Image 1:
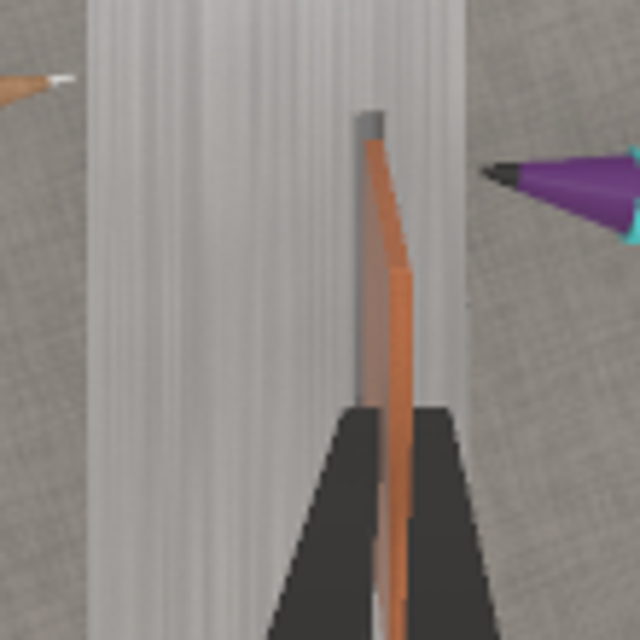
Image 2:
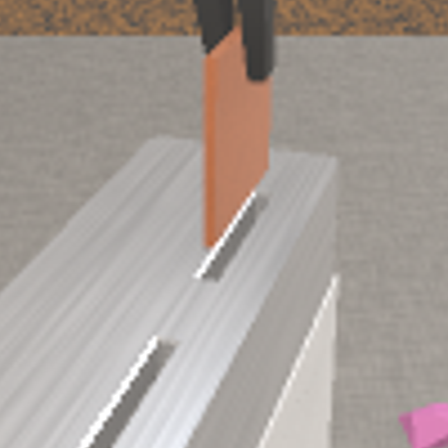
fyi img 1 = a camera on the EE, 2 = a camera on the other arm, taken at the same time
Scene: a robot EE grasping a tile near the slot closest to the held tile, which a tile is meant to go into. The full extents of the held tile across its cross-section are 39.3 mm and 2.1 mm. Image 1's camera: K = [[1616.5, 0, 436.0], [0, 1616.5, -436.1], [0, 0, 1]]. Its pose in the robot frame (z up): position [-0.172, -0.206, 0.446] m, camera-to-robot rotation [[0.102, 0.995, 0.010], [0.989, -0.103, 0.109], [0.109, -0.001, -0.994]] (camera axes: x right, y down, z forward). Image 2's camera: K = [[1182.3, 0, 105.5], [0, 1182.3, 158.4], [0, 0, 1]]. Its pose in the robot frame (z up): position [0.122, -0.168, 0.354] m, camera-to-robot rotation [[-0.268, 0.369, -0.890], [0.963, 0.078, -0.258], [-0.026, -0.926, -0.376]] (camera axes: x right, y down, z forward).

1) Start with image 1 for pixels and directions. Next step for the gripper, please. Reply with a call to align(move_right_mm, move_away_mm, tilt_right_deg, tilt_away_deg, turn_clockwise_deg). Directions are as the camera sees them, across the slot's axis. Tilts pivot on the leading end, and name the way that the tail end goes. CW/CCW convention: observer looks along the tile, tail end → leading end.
align(0.0, 0.0, 0, 0, 0)
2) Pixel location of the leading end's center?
[373, 307]
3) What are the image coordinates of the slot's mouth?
[369, 285]
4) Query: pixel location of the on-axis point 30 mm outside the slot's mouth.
[390, 417]
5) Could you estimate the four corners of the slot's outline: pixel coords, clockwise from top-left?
[356, 117], [383, 116], [383, 454], [356, 456]
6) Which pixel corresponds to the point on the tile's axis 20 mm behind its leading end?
[387, 395]
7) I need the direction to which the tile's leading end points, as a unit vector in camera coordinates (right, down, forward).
[-0.11, 0.00, 0.99]
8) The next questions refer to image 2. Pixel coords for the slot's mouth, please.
[237, 231]
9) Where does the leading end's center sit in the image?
[238, 205]
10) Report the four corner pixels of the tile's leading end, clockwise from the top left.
[258, 167], [268, 168], [214, 249], [203, 247]
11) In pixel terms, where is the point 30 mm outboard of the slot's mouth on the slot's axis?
[240, 85]
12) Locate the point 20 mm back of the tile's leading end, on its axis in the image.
[240, 107]
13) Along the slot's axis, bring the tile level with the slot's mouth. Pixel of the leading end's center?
[237, 231]
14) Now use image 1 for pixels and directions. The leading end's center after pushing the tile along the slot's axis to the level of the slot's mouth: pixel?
[369, 285]
